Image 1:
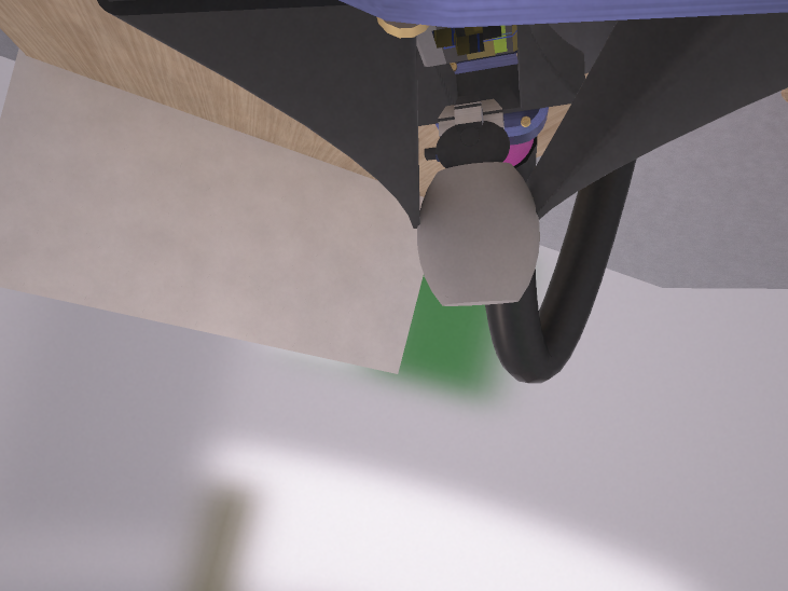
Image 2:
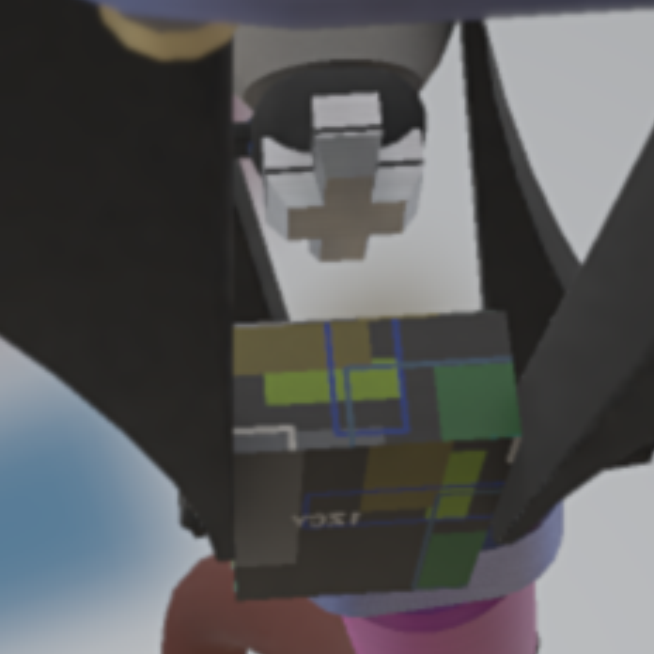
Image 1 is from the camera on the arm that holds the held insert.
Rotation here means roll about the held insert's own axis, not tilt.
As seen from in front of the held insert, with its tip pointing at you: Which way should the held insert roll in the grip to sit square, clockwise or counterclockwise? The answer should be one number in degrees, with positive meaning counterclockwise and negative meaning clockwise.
+12
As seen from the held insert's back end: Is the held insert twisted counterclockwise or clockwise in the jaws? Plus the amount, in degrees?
12° counterclockwise
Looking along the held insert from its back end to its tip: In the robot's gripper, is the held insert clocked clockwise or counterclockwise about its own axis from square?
counterclockwise
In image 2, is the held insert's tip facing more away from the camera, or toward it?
toward
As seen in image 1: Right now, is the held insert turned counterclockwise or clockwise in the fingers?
counterclockwise
